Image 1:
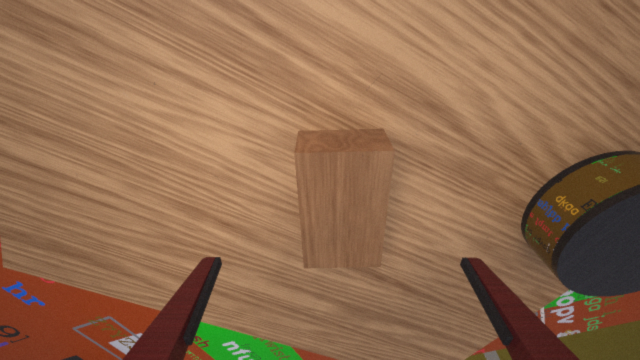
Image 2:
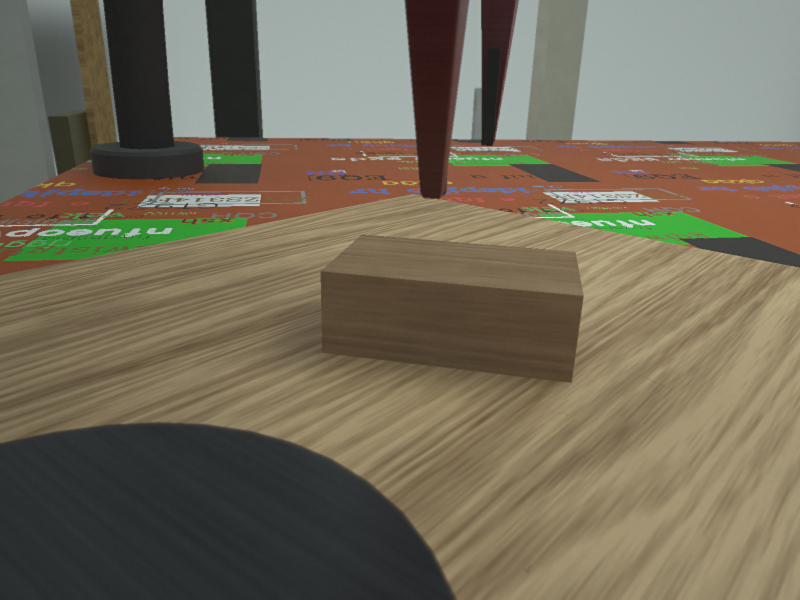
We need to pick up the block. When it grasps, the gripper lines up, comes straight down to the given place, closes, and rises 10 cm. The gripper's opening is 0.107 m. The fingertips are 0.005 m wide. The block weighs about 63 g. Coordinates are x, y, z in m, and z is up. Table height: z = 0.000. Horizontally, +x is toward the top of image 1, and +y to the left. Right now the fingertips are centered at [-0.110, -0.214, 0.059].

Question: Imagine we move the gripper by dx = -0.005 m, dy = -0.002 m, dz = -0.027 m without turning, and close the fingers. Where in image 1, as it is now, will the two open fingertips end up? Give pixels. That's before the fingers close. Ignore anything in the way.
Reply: [242, 228] and [441, 228]

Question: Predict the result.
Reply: The fingers miss it, and close on air.

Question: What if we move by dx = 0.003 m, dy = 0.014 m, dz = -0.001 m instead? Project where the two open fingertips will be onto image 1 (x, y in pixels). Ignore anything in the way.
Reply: [188, 254] and [428, 254]

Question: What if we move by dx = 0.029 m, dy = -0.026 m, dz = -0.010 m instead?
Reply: [278, 193] and [530, 194]
